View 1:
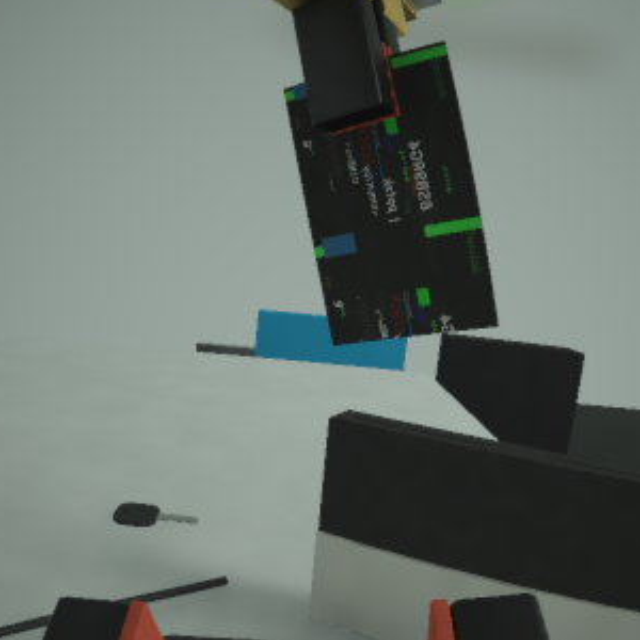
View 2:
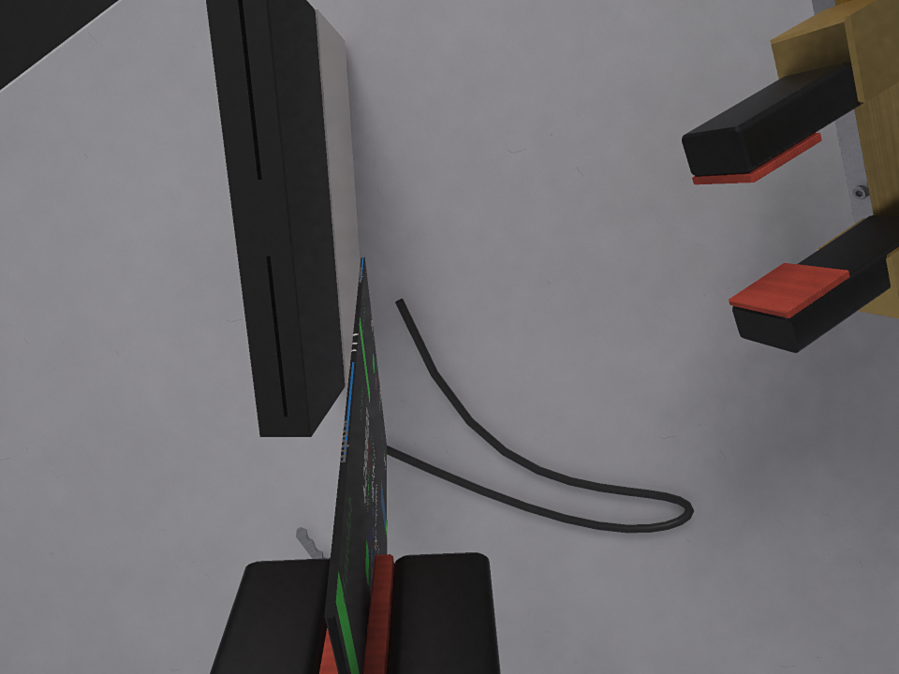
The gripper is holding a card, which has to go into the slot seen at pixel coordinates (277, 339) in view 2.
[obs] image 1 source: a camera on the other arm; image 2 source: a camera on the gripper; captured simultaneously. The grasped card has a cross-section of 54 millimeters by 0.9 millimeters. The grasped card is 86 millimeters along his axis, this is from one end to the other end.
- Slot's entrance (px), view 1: (418, 430)
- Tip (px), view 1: (412, 336)
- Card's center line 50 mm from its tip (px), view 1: (382, 174)
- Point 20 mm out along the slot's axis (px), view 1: (425, 380)
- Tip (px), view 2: (375, 358)
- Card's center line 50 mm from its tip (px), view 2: (370, 514)
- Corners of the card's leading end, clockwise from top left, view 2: (361, 262), (365, 262), (386, 438), (382, 438)
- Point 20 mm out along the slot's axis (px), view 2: (253, 357)
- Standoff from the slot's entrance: 40 mm
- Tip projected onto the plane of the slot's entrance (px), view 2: (397, 321)
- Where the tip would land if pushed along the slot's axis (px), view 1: (396, 460)
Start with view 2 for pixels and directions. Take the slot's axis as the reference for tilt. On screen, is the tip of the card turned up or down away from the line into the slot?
up
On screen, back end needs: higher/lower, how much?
Higher, 14°
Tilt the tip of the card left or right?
Right
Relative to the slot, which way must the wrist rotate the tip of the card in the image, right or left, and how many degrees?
Right, 9 degrees
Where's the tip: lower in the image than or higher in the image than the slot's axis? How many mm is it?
Higher, 7 mm
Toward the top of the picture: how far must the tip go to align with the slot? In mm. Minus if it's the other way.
-7
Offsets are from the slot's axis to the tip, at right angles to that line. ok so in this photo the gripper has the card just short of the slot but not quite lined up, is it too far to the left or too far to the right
too far to the right
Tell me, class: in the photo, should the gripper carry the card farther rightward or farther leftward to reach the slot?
It should carry it farther leftward.
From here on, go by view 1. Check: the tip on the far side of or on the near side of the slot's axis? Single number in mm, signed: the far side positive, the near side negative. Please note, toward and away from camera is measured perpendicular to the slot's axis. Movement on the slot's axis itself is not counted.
-40
